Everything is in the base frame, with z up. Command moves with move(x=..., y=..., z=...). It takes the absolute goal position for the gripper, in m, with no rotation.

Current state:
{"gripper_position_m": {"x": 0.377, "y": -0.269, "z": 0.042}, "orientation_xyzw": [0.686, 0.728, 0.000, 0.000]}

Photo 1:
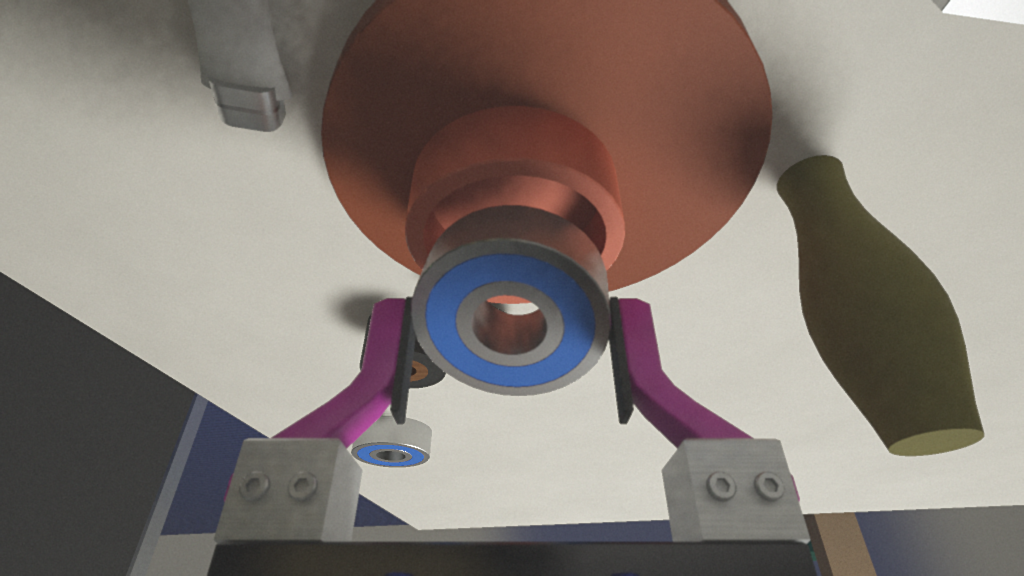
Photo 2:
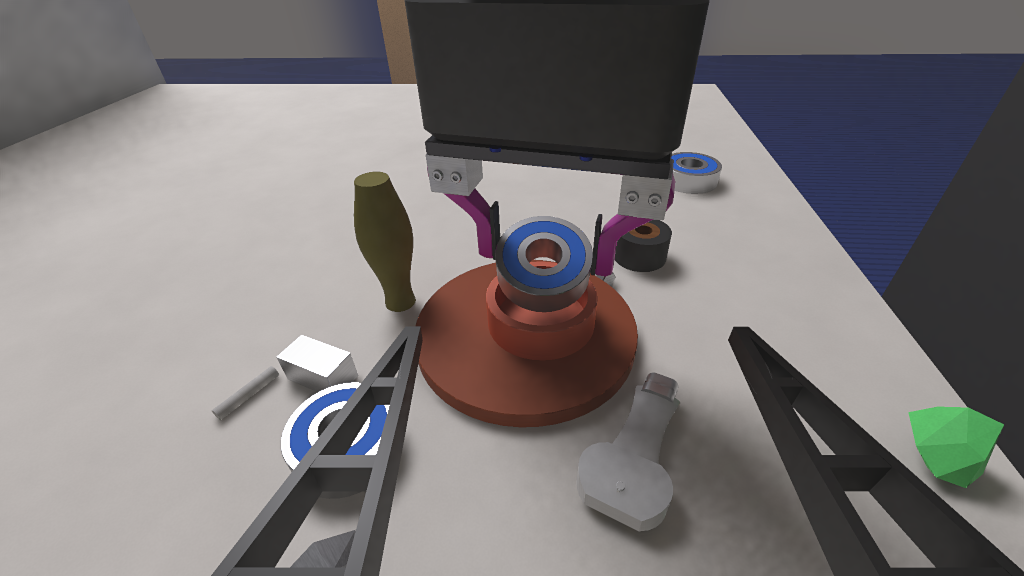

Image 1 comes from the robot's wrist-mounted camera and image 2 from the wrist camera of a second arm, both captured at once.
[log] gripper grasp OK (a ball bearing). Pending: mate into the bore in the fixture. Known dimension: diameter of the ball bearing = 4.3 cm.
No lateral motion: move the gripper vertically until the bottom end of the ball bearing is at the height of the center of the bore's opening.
move(x=0.377, y=-0.269, z=0.032)
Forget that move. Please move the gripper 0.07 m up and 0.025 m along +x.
move(x=0.402, y=-0.269, z=0.112)
